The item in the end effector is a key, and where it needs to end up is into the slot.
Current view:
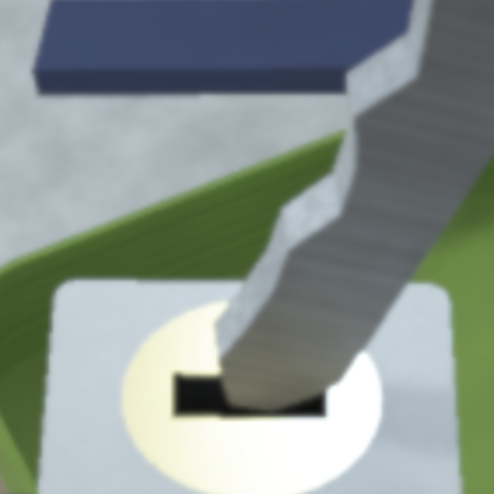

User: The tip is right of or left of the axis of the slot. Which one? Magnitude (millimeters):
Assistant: Left, 0.1 mm
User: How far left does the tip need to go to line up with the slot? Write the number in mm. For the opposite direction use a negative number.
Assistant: -0.1
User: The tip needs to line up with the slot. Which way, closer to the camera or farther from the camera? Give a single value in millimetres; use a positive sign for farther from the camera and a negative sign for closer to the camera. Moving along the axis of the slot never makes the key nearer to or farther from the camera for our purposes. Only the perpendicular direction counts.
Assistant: -0.1
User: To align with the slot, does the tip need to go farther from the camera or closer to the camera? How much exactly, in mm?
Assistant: Closer, 0.1 mm
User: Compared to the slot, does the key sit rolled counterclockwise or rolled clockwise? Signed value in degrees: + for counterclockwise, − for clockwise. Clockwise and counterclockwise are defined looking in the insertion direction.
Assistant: 6
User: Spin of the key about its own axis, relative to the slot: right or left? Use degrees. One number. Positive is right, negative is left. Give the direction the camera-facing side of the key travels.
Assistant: 6
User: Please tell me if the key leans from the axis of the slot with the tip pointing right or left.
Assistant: Left
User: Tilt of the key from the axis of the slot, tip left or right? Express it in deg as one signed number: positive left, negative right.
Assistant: 21
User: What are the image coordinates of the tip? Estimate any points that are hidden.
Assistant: [248, 387]
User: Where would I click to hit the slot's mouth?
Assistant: [250, 396]
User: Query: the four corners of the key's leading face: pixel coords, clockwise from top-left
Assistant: [226, 364], [266, 371], [271, 411], [230, 404]
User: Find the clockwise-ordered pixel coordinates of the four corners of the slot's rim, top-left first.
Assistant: [172, 372], [329, 374], [329, 421], [170, 419]
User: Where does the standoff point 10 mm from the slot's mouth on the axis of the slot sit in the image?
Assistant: [252, 264]
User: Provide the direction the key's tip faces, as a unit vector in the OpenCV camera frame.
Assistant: [-0.36, 0.49, 0.79]
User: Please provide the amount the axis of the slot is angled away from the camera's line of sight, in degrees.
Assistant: 41°
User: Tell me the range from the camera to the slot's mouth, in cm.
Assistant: 10.8 cm
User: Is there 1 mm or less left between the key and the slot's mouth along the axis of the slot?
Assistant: Yes
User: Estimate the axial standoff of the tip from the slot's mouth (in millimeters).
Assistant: 0.6 mm
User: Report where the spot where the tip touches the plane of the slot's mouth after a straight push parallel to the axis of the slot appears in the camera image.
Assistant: [248, 395]
